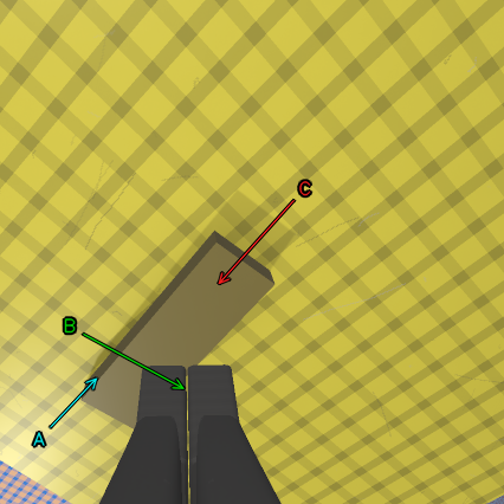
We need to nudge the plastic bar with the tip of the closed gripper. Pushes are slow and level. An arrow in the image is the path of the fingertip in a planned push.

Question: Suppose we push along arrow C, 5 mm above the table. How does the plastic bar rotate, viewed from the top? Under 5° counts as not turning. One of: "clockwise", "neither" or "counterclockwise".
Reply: neither
